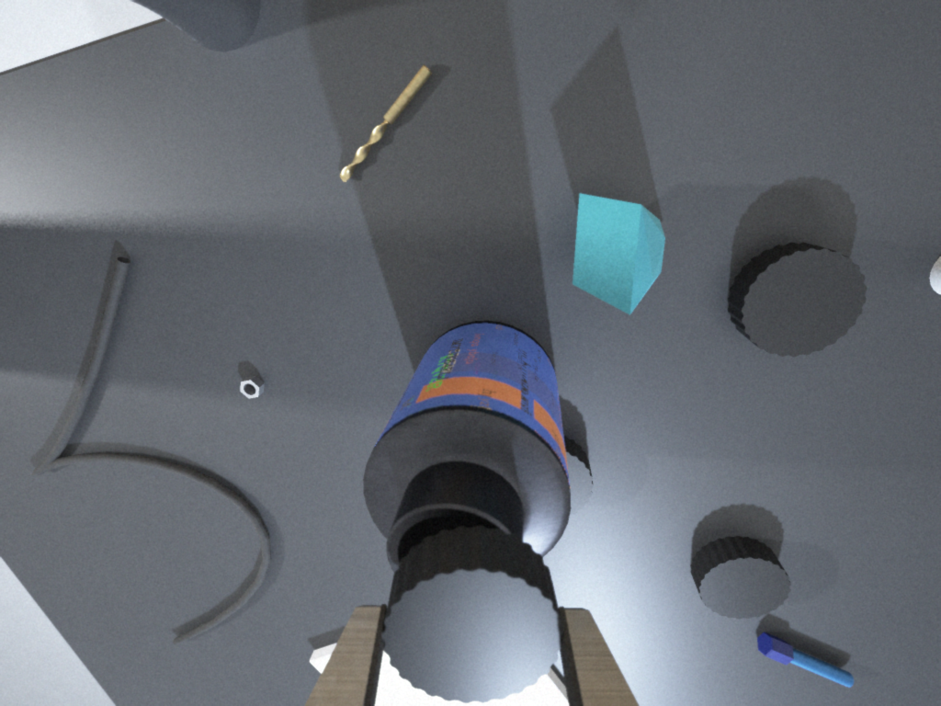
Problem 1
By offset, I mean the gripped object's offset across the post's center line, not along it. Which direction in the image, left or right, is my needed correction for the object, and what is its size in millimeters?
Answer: Left, 6.4 mm
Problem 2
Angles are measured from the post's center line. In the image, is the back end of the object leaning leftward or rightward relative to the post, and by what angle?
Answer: Rightward, 7°
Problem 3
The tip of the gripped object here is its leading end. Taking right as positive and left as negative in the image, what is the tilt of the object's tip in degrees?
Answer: -7°
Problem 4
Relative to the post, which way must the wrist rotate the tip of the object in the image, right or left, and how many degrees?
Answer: Right, 7 degrees
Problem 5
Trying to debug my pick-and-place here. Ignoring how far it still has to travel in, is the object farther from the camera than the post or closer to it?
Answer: Farther
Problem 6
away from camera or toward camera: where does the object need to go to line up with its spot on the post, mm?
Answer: toward camera, 6.0 mm
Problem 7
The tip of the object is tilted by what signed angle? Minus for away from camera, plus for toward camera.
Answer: -5°
